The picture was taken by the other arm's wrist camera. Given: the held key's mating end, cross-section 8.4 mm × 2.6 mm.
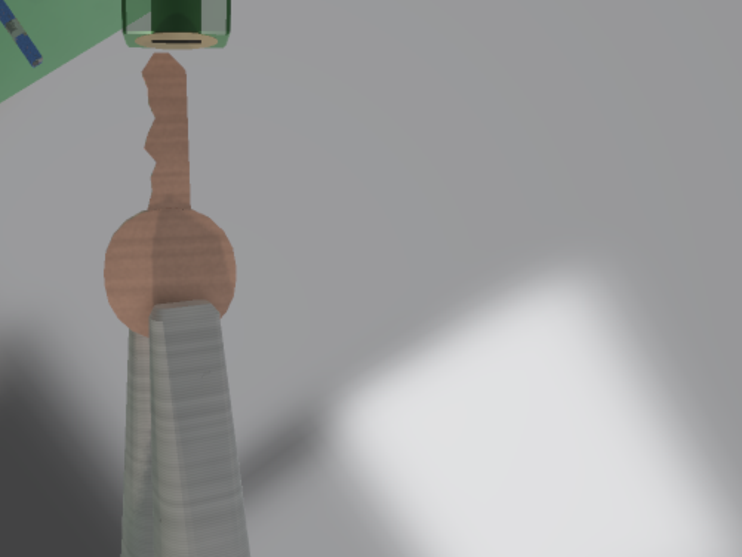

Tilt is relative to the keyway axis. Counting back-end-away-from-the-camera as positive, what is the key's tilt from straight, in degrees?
4 degrees
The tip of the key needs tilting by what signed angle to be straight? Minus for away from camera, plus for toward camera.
-4°
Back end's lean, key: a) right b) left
a
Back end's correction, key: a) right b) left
b
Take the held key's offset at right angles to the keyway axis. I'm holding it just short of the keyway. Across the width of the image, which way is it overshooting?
To the left.
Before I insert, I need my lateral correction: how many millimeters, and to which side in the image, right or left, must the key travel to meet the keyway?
3 mm, right
